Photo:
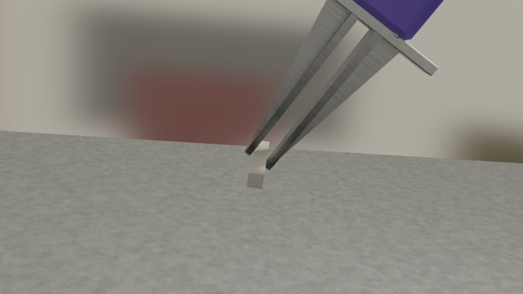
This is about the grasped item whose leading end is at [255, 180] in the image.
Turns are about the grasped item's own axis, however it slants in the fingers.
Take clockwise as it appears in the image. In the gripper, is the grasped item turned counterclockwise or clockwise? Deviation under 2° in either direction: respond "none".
Counterclockwise
